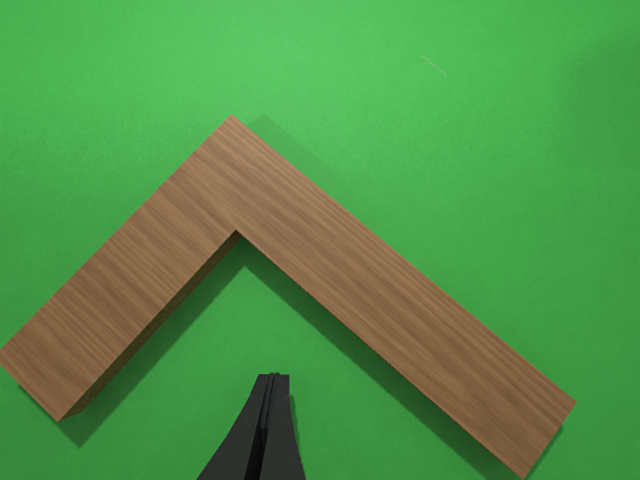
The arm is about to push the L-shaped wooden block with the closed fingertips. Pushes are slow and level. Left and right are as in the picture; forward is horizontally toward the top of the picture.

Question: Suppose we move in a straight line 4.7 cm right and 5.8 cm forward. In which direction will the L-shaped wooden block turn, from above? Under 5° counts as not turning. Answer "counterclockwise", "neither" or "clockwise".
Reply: counterclockwise

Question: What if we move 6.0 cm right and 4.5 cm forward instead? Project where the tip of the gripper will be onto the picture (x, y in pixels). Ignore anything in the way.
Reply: (476, 233)

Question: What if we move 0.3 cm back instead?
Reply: (274, 401)
